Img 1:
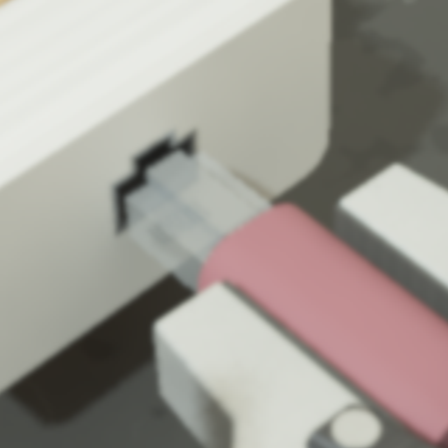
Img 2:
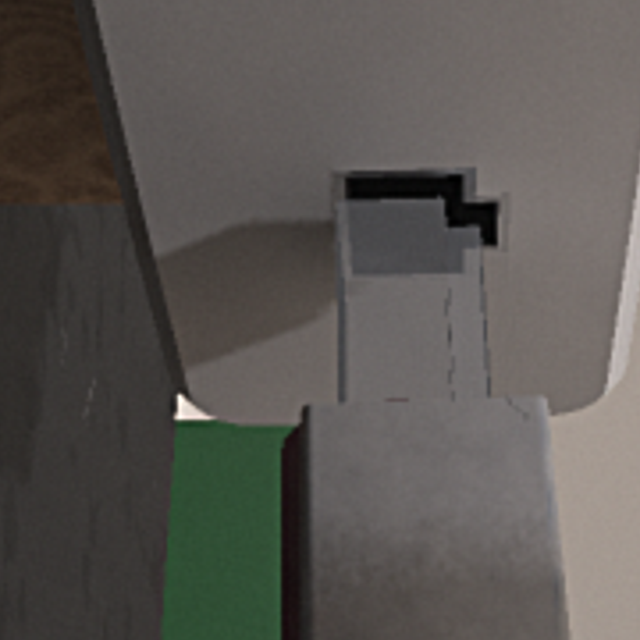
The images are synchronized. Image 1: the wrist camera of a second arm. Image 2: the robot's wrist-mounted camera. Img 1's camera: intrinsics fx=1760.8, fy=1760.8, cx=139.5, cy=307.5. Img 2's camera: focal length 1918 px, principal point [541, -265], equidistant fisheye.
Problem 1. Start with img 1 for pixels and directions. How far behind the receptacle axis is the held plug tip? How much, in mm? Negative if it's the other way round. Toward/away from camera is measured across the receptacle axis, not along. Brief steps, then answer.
Img 1: tip at [165, 193], receptacle at [155, 182]
Img 2: tip at [393, 248], receptacle at [405, 227]
Let g be the gap along the axis, d the offset away from img 1's camera, and s the offset downward in img 1
s ≈ 0.4 mm
In img 1 it looks 1.7 mm out along the axis: 0.83 g + 0.56 d = 1.7
In img 2 it looks -0.9 mm across the axis (right is positive): -0.84 d - 0.54 s = -0.9
Solving: g = 1.5 mm, d = 0.8 mm
=> +0.8

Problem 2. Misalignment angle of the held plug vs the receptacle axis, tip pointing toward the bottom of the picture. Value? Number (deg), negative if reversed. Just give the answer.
-2

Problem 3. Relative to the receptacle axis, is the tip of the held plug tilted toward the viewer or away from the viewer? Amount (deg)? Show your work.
If it were straight, the held plug would be seen about 56° from end-on
It's seen about 55° from end-on
Its back end leans 56 - 55 = 1° toward the viewer, so its tip points away from the viewer
=> 1° away

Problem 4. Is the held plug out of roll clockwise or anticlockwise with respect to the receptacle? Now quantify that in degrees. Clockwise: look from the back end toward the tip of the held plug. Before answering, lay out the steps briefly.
Across its tip, its midline runs from [127, 217] to [201, 170]
Matched to the receptacle, that would run from [127, 216] to [201, 170]
So it's rolled about 0°
=> 0°
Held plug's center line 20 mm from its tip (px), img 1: [277, 284]
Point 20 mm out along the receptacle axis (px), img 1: [273, 268]
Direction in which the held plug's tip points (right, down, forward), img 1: [-0.63, -0.55, 0.55]
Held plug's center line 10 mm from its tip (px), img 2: [397, 385]
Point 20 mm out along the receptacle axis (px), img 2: [417, 515]
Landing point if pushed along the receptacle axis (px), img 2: [392, 227]
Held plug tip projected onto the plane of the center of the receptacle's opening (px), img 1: [156, 187]
